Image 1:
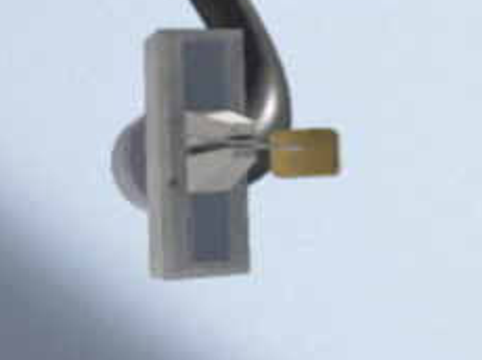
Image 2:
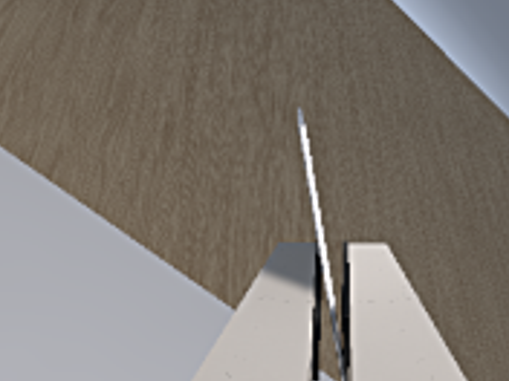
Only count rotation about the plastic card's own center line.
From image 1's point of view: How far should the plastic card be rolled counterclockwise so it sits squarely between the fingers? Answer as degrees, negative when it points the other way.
10

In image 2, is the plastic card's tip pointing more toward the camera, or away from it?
away

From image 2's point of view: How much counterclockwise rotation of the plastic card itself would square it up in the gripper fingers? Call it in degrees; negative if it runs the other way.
-10
